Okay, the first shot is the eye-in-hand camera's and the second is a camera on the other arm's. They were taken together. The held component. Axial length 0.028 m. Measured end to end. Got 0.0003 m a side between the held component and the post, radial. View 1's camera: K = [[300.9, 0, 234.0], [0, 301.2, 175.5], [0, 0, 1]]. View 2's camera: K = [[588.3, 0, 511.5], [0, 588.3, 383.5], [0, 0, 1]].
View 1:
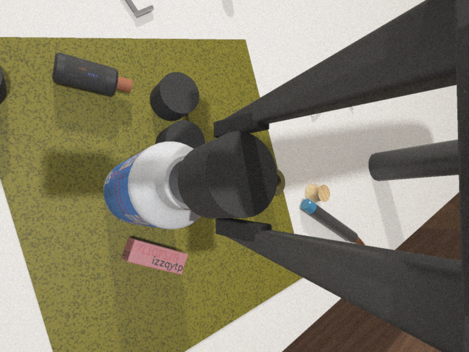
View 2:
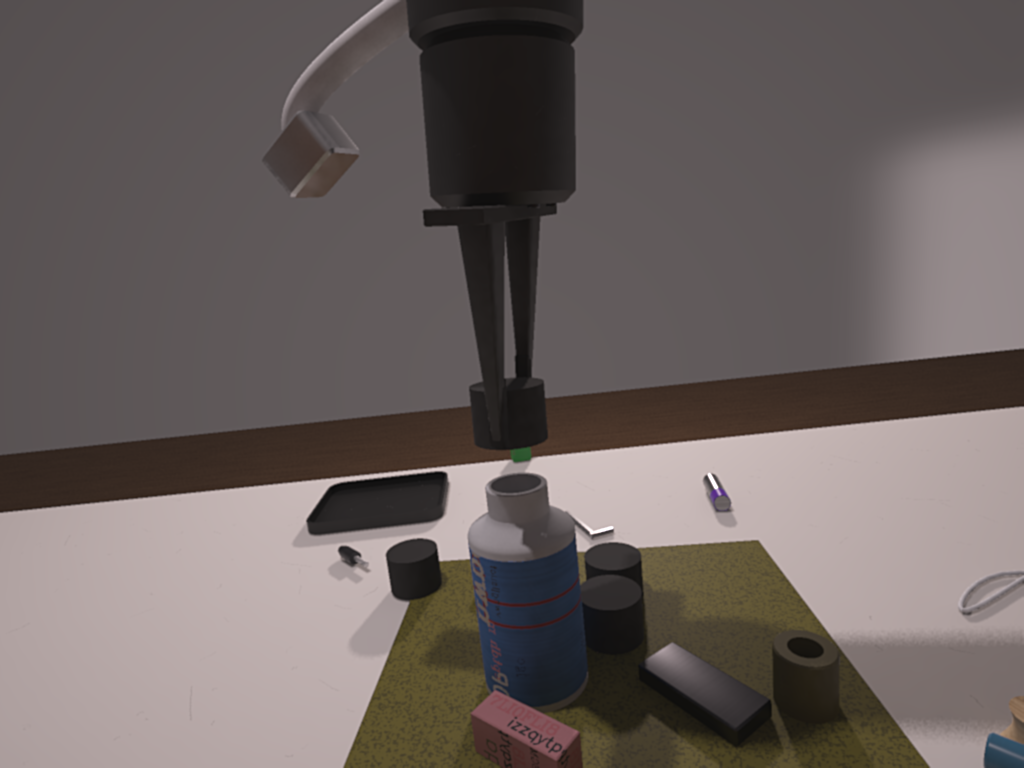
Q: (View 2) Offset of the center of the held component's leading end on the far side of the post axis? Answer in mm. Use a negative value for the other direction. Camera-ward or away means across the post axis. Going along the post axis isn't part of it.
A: -2
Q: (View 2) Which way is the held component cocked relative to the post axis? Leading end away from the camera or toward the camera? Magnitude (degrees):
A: Toward, 2°
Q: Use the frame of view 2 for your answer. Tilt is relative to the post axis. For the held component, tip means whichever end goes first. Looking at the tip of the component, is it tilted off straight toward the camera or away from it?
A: Toward
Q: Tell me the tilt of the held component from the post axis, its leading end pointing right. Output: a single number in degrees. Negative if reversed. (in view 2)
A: -1
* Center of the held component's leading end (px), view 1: [211, 181]
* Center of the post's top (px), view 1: [190, 181]
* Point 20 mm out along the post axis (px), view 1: [207, 178]
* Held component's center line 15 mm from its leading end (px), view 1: [227, 177]
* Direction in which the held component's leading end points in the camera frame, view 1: [-0.55, 0.13, 0.83]
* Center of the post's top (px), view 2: [516, 483]
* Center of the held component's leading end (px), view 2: [511, 439]
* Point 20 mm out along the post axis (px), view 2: [511, 445]
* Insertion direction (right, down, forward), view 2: [0.10, 0.97, 0.20]
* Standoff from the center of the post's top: 23 mm
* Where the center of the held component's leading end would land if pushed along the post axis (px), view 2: [516, 484]
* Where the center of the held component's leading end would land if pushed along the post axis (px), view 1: [191, 184]
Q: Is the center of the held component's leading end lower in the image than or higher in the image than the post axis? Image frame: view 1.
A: Lower
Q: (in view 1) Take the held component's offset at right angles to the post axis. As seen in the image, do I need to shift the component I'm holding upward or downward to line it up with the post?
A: upward
